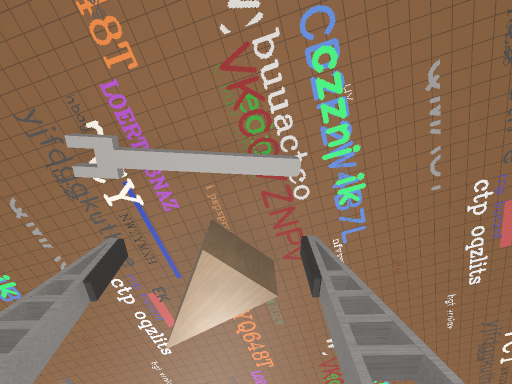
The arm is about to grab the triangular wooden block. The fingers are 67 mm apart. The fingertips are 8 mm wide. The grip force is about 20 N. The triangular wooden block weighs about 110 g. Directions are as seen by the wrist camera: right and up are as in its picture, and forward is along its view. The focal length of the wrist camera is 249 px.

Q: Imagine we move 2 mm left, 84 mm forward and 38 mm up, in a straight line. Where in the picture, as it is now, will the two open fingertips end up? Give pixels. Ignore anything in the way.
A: (184, 169) and (277, 168)

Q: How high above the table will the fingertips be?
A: 24 mm

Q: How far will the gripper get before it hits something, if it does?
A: All the way

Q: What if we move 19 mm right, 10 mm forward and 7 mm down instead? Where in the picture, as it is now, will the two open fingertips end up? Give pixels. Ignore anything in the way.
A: (183, 257) and (340, 255)

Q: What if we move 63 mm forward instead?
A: (177, 225) and (282, 223)

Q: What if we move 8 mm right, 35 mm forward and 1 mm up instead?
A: (175, 231) and (303, 229)
